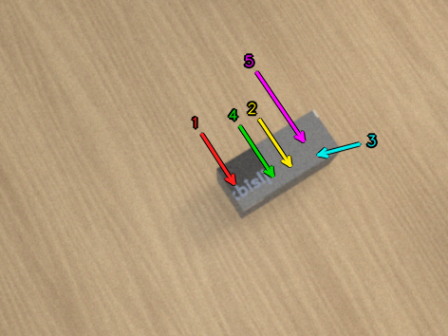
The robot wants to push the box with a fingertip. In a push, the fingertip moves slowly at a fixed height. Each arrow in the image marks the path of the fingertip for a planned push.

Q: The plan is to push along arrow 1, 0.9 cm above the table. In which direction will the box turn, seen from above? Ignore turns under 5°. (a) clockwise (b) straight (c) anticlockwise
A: c

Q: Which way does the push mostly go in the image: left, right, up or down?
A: down

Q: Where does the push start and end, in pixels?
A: From [202, 134] to [233, 183]
